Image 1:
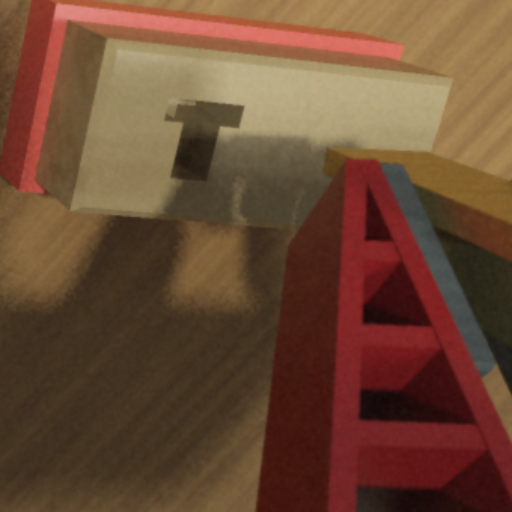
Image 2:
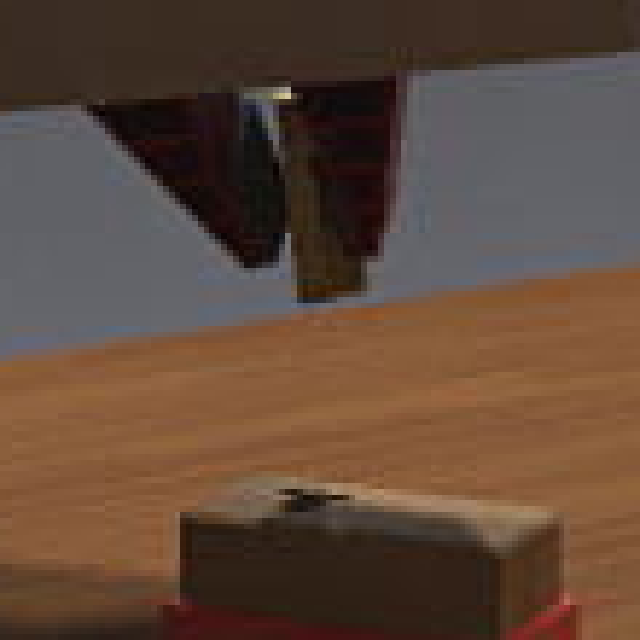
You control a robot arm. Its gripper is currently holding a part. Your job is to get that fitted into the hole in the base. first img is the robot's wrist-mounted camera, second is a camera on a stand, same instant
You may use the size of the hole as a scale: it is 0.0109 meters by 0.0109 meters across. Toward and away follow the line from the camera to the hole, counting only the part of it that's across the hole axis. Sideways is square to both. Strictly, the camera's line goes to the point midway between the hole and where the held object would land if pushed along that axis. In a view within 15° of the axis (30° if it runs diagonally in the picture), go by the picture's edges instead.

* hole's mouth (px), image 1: [197, 141]
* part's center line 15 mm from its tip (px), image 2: [314, 196]
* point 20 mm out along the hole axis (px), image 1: [287, 192]
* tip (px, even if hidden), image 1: [366, 197]
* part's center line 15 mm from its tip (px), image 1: [455, 239]
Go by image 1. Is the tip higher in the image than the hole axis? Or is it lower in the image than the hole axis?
higher
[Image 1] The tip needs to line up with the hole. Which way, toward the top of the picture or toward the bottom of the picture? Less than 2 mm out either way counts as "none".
down
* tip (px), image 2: [325, 299]
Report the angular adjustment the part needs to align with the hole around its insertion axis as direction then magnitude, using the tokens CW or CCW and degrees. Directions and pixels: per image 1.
CW 5
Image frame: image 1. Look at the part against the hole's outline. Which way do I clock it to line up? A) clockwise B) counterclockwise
A
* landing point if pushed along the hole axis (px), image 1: [215, 118]
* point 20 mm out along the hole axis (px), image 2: [305, 369]
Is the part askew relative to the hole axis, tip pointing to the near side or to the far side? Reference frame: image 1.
far side
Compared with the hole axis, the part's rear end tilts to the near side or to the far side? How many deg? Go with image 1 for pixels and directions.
10 degrees to the near side
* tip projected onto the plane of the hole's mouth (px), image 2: [325, 497]
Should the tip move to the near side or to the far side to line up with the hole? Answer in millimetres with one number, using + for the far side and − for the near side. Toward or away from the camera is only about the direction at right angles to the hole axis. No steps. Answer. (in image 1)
0
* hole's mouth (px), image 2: [306, 501]
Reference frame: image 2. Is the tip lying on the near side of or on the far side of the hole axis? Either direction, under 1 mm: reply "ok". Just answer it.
far side
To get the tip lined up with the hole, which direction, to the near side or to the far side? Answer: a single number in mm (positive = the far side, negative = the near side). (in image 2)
-2
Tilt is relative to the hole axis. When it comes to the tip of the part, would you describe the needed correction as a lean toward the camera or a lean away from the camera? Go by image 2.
Away
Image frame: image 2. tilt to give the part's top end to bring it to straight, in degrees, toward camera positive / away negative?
+8°
